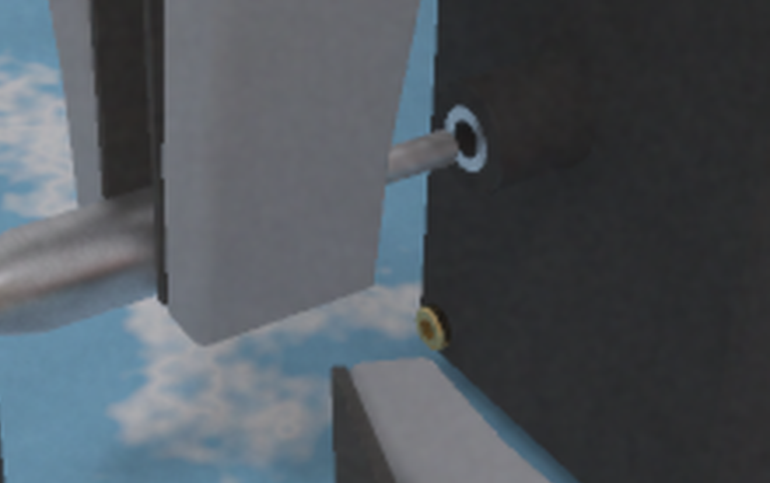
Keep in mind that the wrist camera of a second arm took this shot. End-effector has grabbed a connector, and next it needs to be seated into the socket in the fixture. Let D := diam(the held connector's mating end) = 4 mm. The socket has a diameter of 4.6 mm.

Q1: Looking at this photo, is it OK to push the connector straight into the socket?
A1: Yes. It's lined up and straight, so guide it straight in.
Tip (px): [451, 145]
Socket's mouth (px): [466, 139]
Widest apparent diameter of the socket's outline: 41 px
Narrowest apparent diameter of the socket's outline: 22 px
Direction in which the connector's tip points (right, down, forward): [0.85, -0.28, 0.45]
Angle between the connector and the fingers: 90 degrees
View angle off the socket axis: 58 degrees
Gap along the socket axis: 2 mm
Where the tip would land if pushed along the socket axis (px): [466, 140]
